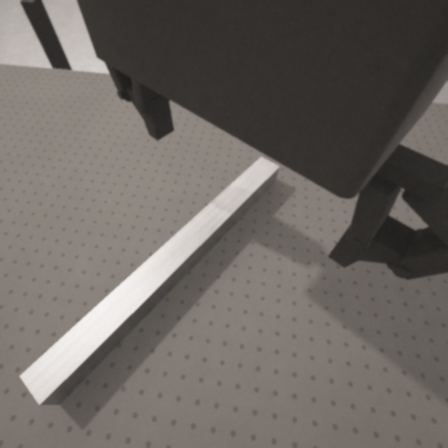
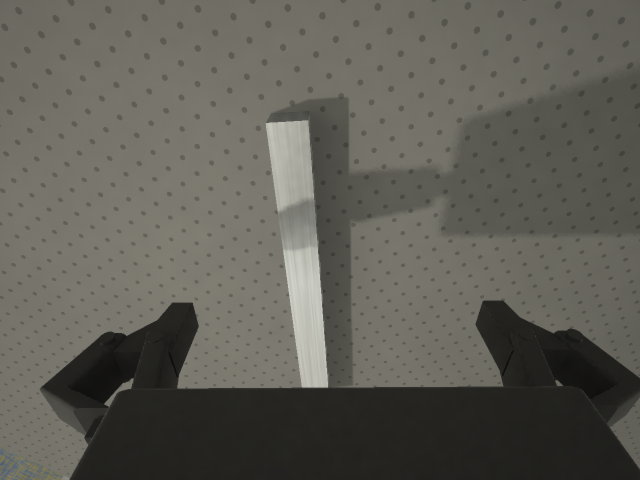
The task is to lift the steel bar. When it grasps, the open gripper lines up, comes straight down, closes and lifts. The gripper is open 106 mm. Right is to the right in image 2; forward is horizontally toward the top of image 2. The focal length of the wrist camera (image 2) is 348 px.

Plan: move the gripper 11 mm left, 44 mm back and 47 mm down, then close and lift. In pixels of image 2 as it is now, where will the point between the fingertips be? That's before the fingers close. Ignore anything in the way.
(311, 312)

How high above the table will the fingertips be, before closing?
8 mm

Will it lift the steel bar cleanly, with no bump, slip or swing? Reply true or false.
true
